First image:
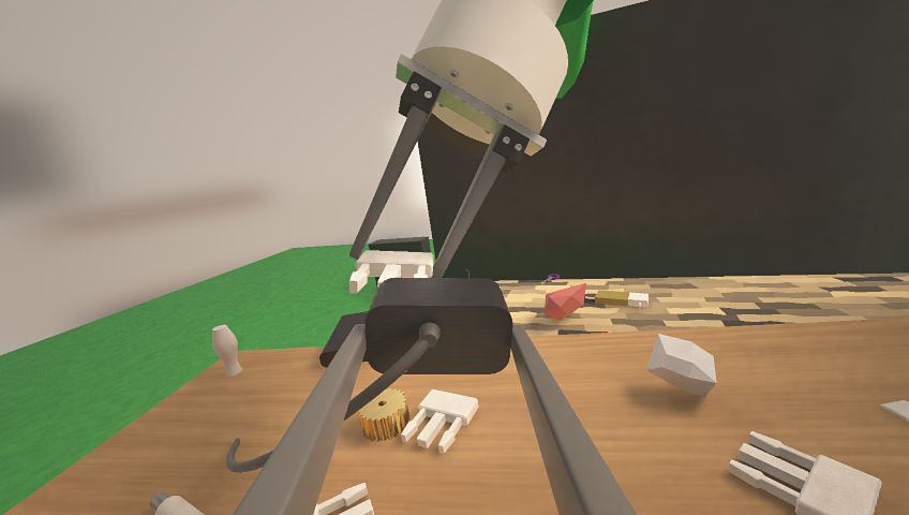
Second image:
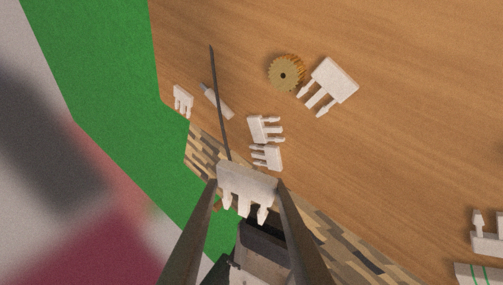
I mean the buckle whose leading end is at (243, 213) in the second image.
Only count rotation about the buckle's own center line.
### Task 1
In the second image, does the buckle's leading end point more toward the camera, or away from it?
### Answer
Away
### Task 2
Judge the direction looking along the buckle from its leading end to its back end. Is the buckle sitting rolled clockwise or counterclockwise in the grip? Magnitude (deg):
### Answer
25.3 degrees counterclockwise
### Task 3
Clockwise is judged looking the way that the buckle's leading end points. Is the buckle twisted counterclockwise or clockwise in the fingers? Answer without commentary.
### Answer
Clockwise
